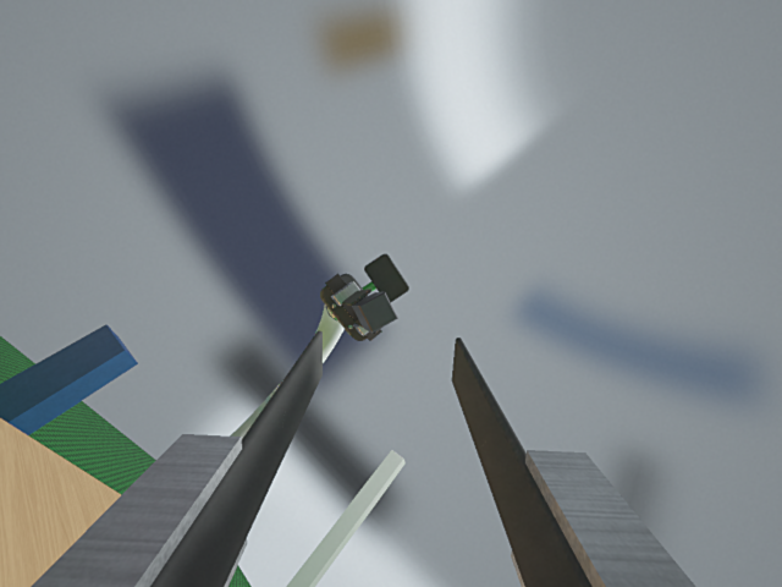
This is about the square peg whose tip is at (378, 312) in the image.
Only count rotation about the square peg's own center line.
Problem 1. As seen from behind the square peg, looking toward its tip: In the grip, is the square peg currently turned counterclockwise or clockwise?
Counterclockwise
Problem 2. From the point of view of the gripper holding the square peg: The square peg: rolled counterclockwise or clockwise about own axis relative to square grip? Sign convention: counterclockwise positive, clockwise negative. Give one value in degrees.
10
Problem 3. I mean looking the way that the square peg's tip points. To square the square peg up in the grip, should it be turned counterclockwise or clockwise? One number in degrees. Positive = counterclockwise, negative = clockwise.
-10
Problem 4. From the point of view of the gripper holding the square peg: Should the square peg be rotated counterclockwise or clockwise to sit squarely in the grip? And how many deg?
Clockwise, 10°
